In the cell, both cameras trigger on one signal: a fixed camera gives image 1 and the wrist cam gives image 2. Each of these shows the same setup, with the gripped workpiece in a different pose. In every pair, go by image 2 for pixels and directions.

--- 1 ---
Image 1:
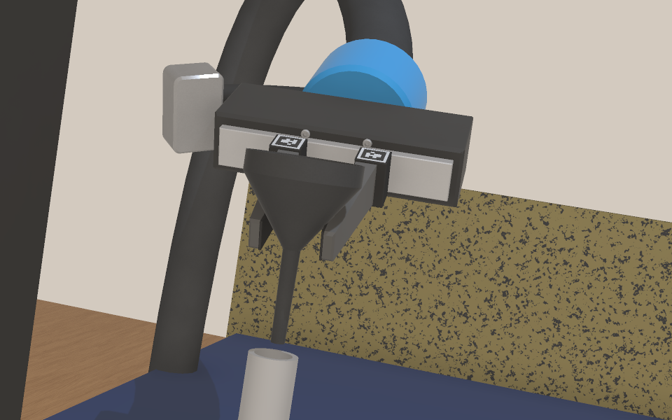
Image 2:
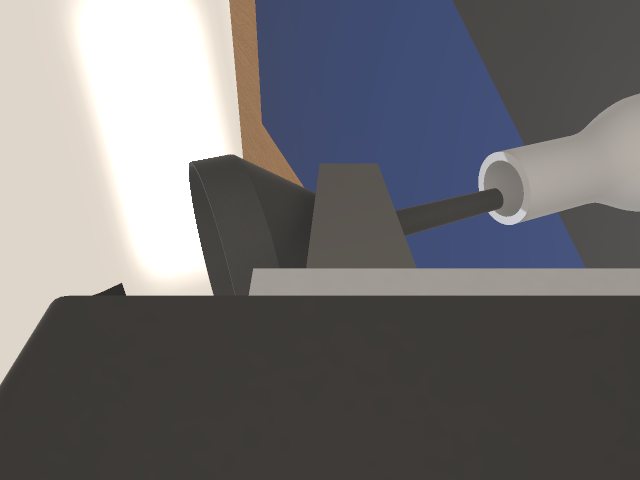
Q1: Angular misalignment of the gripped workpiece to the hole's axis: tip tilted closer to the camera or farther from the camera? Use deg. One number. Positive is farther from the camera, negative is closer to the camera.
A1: 0
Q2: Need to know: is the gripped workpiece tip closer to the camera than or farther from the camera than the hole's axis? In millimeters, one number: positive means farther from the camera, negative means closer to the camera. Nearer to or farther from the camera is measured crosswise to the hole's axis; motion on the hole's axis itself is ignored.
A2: -2
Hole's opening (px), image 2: (502, 188)
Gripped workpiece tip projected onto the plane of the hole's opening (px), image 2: (509, 195)

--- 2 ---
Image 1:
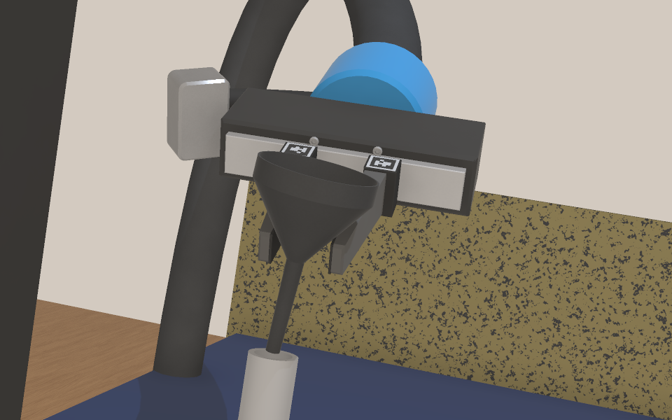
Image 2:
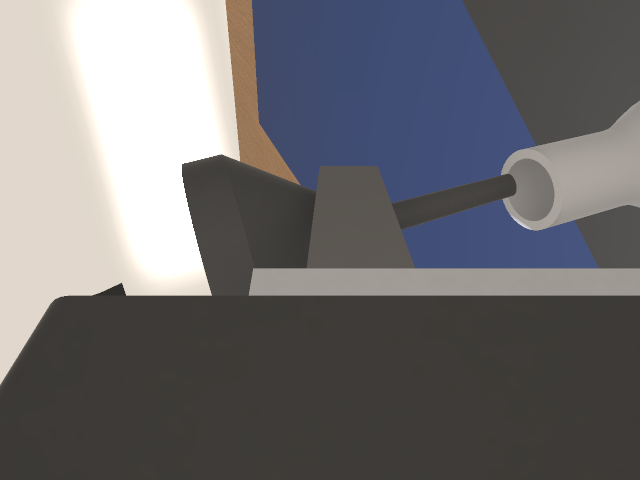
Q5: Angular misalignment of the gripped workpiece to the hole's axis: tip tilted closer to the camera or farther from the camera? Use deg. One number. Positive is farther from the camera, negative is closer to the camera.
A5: -9
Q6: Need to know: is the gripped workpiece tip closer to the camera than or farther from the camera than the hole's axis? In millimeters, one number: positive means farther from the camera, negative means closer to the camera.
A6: 4
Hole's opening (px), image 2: (528, 190)
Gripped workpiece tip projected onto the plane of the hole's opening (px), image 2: (516, 183)

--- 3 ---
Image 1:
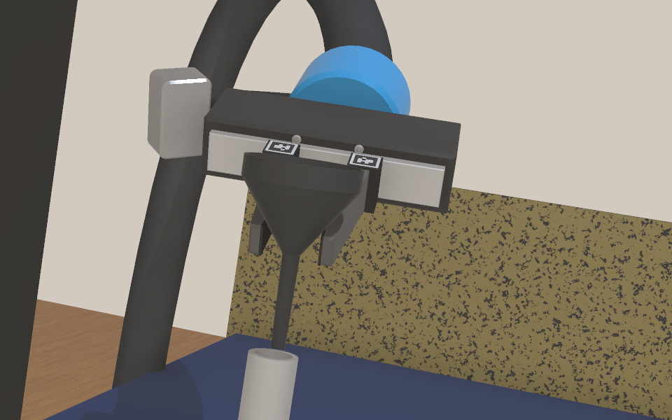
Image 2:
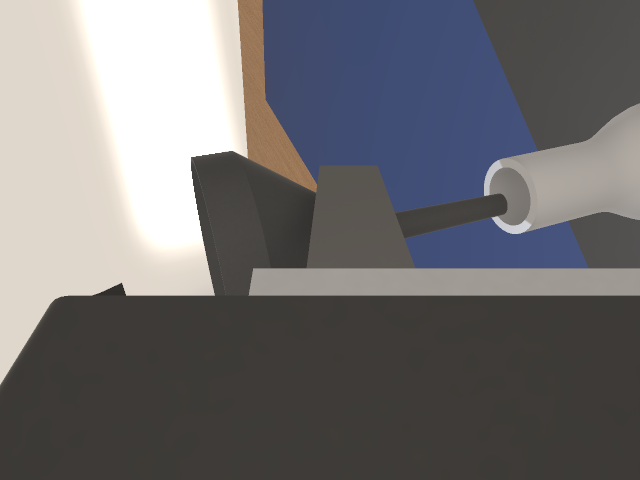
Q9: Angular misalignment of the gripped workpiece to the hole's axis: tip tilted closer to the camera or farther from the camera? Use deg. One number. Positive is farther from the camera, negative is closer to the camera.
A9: -1
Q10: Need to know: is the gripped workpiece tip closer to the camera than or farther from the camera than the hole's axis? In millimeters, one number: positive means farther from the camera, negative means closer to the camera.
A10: 0
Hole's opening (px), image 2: (508, 196)
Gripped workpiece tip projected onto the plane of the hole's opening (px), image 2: (509, 202)

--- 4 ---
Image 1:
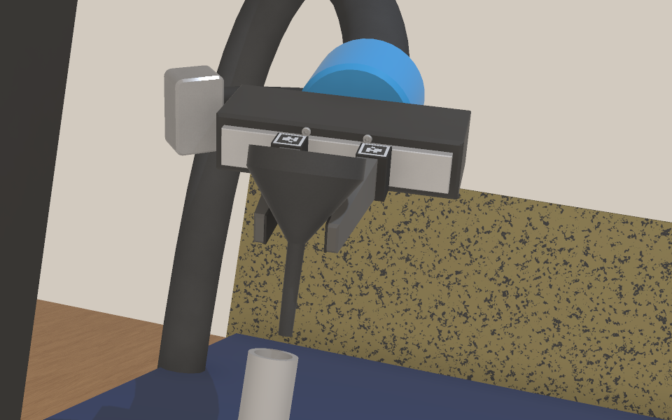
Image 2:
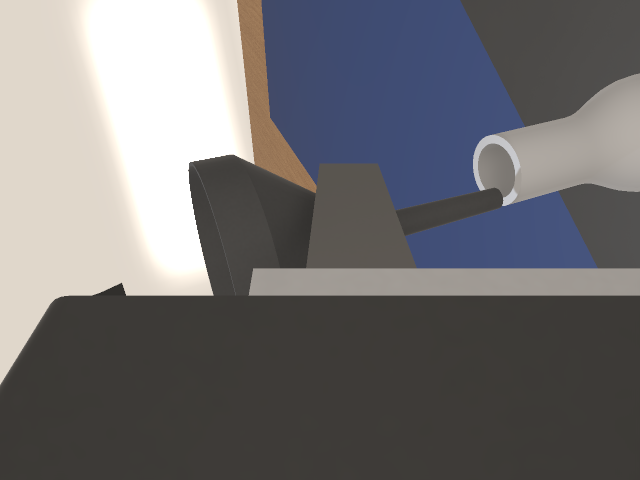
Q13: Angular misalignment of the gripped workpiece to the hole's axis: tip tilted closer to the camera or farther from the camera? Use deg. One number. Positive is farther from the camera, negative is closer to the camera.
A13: 2
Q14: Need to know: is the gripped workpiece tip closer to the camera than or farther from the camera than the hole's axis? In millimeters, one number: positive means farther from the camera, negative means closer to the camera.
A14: -7
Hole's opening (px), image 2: (495, 171)
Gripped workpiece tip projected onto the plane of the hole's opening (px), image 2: (516, 192)

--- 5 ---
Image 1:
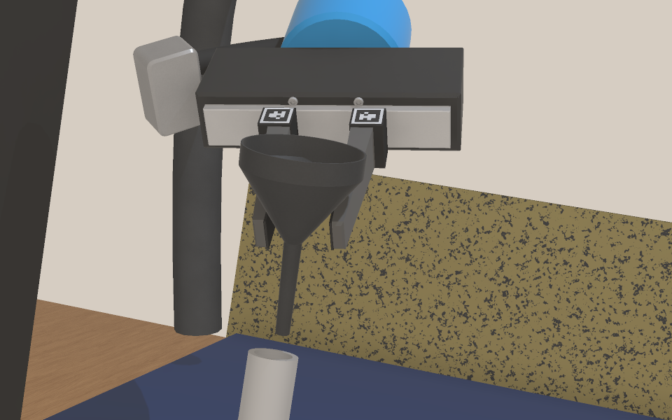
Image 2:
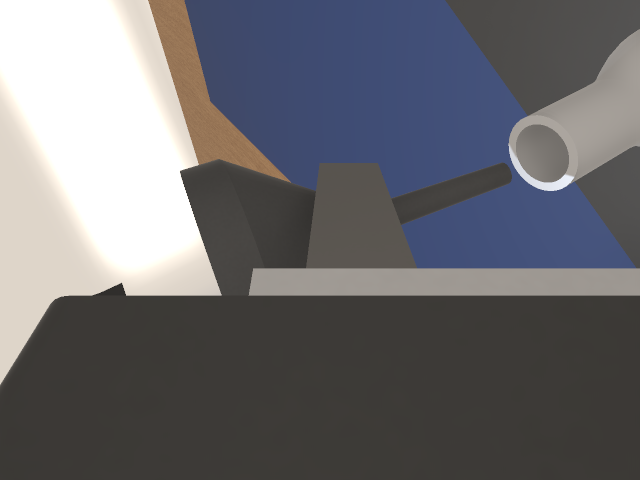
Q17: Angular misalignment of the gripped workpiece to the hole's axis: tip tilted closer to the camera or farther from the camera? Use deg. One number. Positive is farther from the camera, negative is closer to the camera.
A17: -7
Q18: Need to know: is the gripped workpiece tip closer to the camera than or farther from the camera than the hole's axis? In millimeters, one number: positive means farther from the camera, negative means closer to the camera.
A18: 4
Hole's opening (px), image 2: (541, 154)
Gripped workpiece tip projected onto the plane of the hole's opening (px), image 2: (530, 159)
